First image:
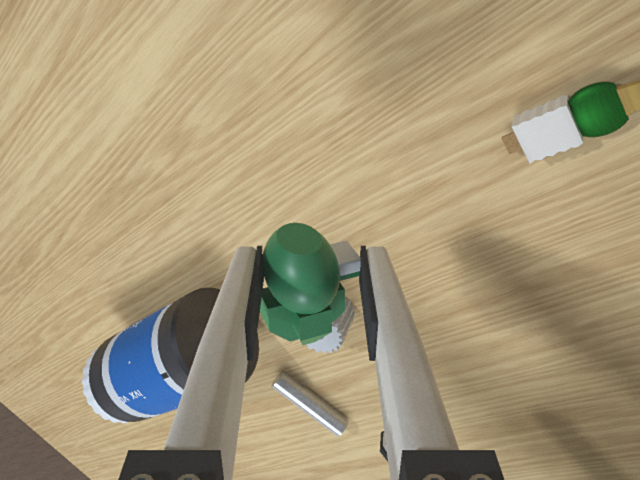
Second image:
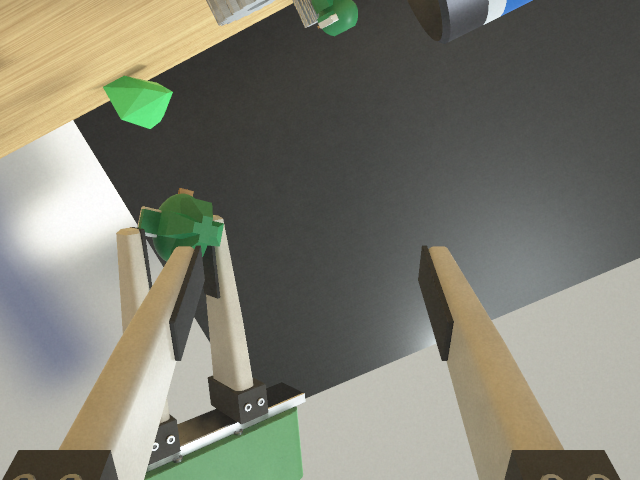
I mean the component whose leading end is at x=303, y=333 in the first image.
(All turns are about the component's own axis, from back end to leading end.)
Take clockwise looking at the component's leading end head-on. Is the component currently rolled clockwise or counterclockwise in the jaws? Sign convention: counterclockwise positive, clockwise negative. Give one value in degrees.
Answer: -20.6

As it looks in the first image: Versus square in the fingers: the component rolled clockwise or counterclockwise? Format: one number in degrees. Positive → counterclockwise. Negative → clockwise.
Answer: +20.6

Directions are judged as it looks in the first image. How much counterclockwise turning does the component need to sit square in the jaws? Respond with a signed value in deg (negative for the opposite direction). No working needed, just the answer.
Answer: -20.6

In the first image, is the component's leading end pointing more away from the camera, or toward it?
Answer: Away
